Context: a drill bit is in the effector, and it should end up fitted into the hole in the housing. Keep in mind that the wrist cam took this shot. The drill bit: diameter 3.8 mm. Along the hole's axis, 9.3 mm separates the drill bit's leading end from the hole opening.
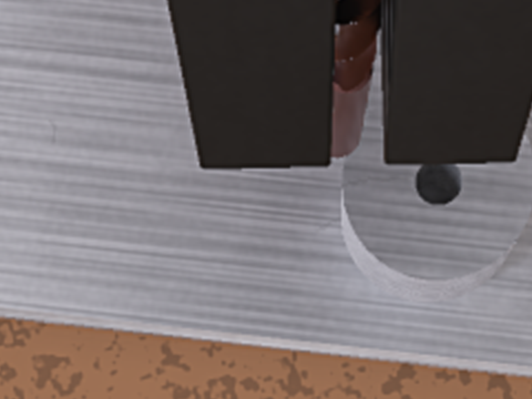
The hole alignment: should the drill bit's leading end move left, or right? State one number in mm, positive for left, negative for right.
-8.8
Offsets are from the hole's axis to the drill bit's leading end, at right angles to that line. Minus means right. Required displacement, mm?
-8.8 mm
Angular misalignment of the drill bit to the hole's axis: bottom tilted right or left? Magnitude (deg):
left, 1°
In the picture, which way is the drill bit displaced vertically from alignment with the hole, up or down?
Up
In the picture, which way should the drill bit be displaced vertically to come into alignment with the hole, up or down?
Down
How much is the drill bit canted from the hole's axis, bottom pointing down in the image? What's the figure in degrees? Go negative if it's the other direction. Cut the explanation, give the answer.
0
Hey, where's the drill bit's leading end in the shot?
(337, 135)
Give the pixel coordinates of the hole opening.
(438, 181)
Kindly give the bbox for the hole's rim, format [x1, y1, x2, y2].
[415, 157, 462, 205]
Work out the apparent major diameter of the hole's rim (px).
48 px
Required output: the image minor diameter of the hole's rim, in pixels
46 px
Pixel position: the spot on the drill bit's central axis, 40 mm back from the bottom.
(355, 5)
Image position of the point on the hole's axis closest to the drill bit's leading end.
(444, 161)
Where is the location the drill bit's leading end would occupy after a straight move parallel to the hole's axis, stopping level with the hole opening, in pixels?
(337, 156)
